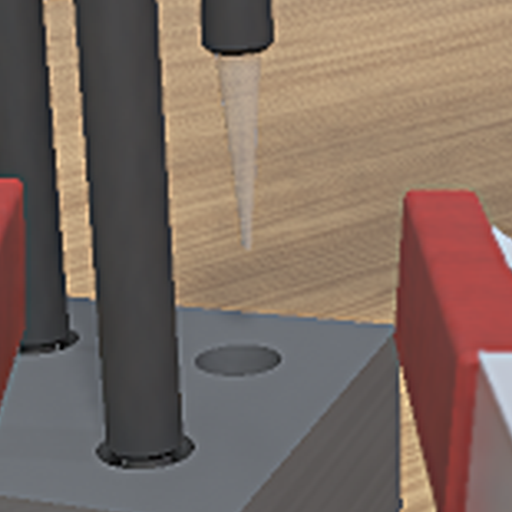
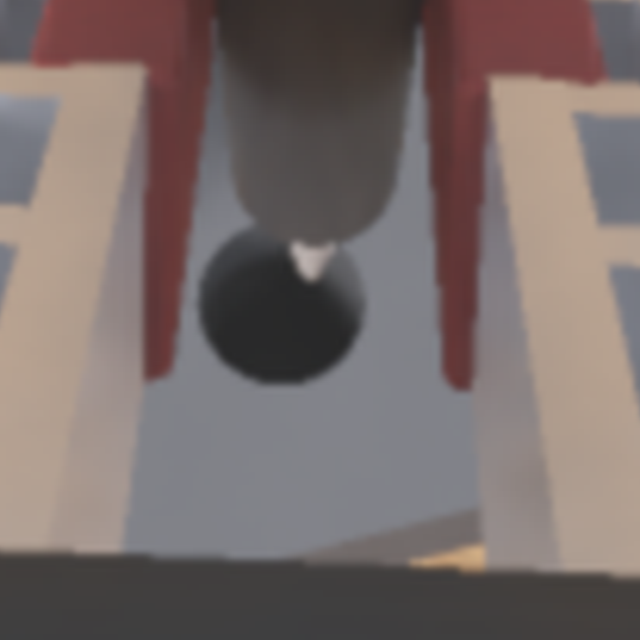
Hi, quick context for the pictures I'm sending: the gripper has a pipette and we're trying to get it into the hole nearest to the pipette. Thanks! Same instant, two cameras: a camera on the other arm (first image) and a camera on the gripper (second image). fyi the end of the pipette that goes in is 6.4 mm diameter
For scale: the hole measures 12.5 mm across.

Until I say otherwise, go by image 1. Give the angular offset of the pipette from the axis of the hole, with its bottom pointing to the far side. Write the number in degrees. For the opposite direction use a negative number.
0

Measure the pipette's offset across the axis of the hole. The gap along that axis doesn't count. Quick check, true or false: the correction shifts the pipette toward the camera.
True

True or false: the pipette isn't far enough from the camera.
False
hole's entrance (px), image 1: (238, 360)
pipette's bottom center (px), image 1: (247, 248)
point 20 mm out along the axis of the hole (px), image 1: (231, 225)
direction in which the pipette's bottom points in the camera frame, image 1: [0.07, 0.95, 0.31]
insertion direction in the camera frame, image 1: [0.07, 0.95, 0.31]
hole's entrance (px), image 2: (281, 302)
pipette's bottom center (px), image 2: (311, 269)
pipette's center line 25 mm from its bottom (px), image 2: (314, 181)
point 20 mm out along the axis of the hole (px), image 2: (279, 244)
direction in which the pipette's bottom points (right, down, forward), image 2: [0.04, 0.31, 0.95]
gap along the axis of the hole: 16.2 mm
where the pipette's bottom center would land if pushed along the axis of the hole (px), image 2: (310, 314)
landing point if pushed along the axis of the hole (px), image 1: (251, 356)

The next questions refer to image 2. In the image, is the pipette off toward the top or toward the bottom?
Bottom
